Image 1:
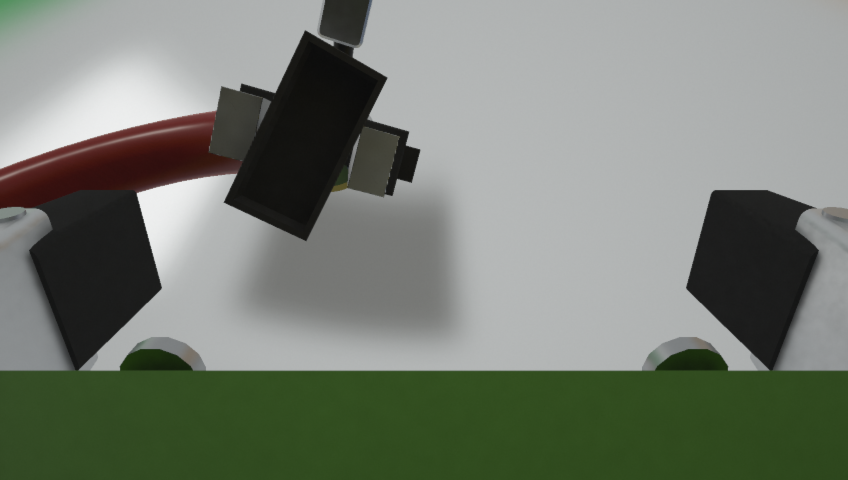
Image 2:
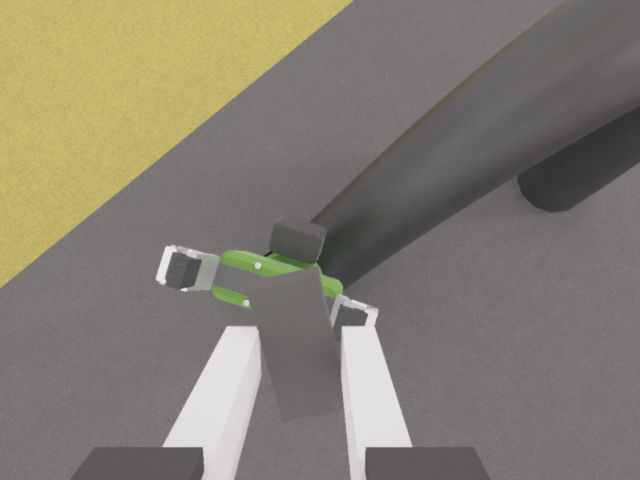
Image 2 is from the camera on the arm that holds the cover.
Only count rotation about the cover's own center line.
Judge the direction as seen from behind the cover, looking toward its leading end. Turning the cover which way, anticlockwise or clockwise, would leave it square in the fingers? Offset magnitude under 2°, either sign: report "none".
clockwise

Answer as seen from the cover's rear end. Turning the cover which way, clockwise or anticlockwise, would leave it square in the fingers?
clockwise
